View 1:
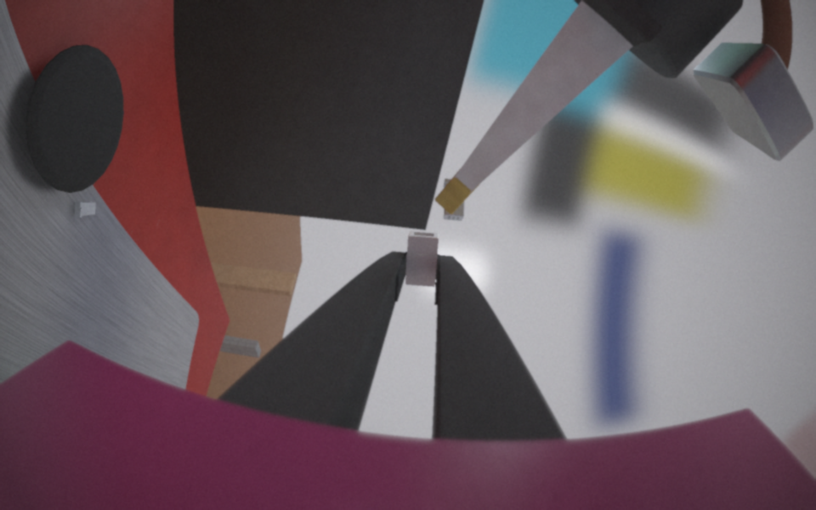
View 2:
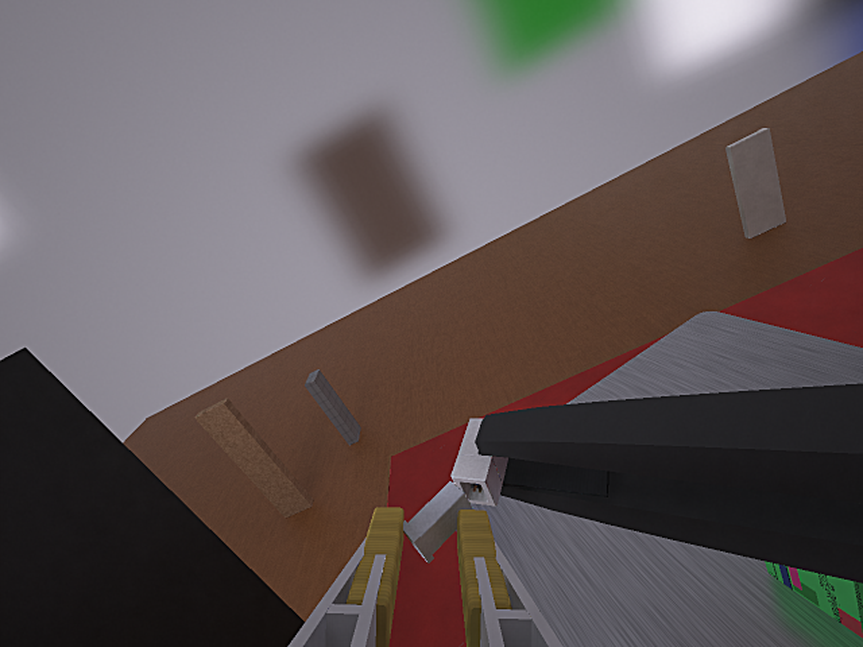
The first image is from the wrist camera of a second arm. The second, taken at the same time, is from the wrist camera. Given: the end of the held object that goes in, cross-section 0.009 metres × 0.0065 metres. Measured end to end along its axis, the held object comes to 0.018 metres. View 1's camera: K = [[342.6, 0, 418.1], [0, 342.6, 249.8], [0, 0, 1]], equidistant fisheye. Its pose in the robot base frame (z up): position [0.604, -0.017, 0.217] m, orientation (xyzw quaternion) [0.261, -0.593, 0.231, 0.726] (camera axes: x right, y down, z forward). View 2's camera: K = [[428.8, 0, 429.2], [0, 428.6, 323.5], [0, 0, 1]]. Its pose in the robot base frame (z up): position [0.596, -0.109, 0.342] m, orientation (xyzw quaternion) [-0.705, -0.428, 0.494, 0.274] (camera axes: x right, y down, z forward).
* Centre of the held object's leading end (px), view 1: (453, 218)
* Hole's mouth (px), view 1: (423, 234)
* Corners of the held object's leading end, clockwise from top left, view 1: (444, 214), (464, 216), (462, 221), (443, 219)
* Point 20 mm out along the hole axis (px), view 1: (426, 191)
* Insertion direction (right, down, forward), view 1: [-0.06, 0.96, 0.26]
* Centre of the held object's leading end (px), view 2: (462, 495)
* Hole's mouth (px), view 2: (473, 492)
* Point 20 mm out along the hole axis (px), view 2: (455, 555)
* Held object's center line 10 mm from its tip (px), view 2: (436, 522)
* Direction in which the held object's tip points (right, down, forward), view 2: [0.74, -0.56, 0.37]
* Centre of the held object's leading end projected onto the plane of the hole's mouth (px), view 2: (471, 467)
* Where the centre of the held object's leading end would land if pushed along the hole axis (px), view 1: (451, 237)
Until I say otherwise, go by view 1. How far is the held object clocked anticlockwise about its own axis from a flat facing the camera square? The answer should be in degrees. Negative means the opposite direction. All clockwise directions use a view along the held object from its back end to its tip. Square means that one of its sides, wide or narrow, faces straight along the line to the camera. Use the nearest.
5
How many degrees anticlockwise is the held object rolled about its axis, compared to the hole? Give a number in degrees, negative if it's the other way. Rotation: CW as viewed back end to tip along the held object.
2
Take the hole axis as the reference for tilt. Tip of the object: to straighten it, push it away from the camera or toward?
Away
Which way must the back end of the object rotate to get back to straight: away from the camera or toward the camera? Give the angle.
Toward the camera, 31°
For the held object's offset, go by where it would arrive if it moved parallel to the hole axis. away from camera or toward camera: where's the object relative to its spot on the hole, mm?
toward camera, 2.9 mm
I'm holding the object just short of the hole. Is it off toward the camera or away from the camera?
It's off toward the camera.
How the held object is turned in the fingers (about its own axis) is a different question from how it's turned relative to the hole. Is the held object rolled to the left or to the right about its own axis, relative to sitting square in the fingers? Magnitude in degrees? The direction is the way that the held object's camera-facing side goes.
32° right
